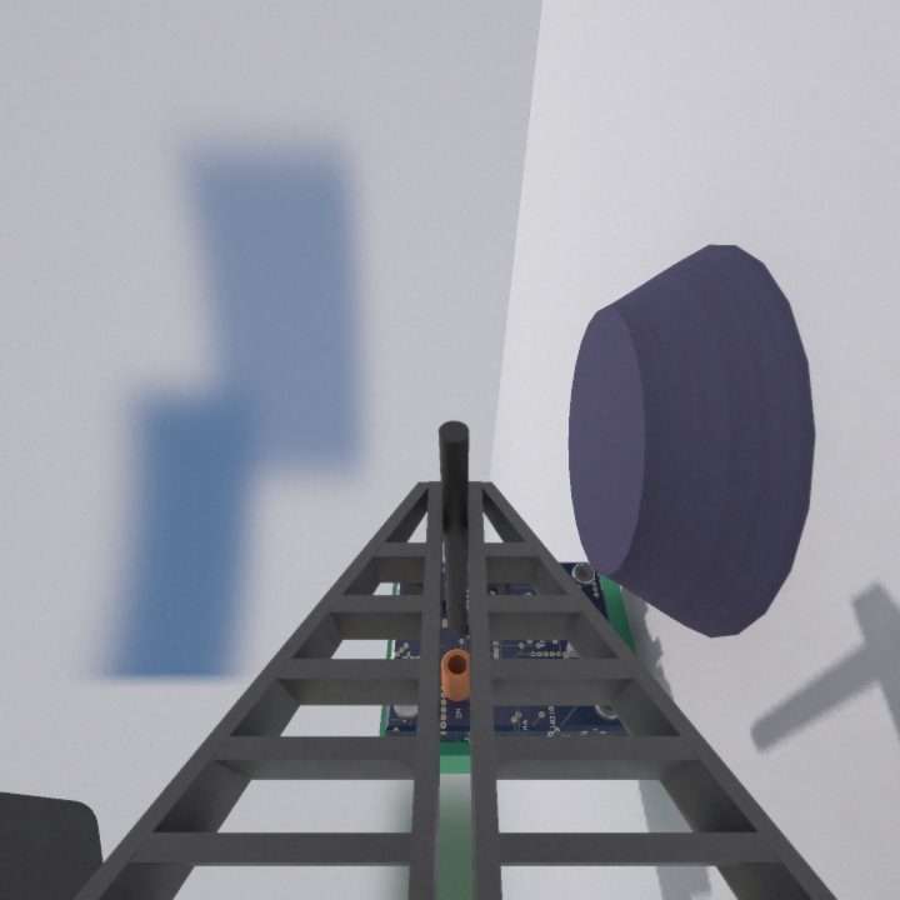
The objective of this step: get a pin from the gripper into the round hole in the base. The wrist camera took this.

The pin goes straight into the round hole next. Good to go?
Yes. It's lined up and straight, so push it straight in.

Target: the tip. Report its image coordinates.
(456, 626)

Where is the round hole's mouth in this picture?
(457, 664)

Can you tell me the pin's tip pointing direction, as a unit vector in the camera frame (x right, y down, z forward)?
[0.01, 0.69, 0.72]

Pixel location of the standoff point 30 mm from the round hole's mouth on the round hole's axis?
(457, 606)

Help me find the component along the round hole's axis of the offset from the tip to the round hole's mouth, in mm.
21.3 mm

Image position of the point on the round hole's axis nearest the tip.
(457, 625)

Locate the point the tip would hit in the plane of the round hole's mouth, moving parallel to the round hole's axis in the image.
(456, 665)

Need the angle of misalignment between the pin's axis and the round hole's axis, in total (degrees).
1°
